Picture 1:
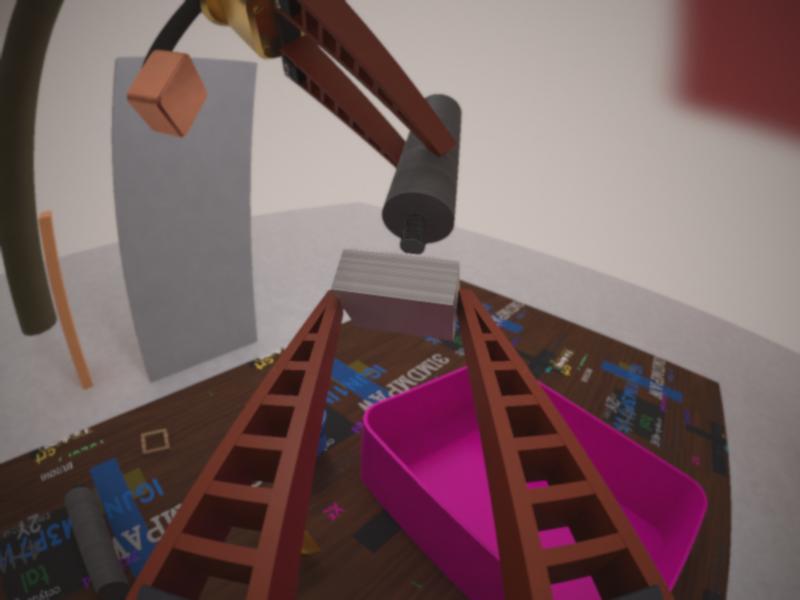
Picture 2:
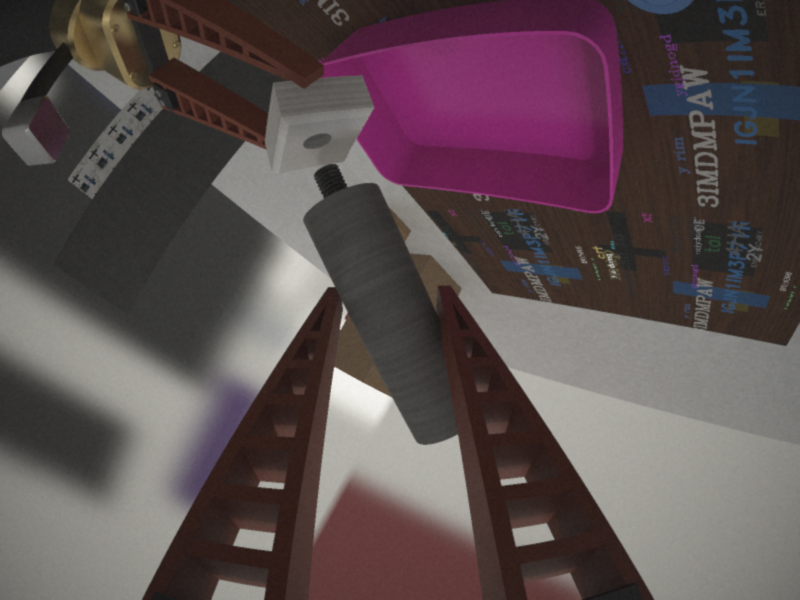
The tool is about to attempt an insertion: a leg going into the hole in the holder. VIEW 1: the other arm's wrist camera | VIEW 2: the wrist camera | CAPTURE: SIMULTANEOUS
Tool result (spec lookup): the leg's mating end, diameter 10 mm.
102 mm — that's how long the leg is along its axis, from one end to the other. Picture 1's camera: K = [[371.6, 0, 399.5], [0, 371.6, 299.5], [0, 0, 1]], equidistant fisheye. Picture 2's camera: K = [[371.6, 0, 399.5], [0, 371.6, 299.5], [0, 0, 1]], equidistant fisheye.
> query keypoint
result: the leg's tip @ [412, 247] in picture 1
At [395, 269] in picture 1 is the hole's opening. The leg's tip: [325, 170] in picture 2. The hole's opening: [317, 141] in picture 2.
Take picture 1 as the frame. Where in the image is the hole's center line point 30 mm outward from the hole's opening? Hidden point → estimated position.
[411, 206]
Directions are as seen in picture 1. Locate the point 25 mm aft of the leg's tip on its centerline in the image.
[421, 202]
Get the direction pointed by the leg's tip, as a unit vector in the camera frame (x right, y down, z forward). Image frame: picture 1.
[-0.18, 0.84, -0.51]
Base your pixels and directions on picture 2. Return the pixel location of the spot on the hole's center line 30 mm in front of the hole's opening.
[339, 214]
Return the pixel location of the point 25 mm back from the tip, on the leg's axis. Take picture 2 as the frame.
[353, 229]
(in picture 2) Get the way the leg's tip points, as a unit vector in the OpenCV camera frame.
[-0.43, -0.90, 0.01]
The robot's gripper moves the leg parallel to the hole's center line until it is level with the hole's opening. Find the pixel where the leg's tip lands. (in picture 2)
[318, 146]
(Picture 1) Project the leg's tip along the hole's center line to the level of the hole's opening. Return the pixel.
[406, 272]
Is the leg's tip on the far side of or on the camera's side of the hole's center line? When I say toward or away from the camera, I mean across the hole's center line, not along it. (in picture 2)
Far side
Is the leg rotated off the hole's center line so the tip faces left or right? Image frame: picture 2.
Left
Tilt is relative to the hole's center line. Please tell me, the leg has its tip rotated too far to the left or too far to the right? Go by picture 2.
Too far to the left.
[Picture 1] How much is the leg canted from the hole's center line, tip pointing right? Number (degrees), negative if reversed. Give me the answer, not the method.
0.8
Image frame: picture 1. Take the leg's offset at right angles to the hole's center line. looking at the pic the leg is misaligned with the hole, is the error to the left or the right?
to the right
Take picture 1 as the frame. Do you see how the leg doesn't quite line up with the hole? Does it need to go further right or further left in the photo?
It needs to go further left.
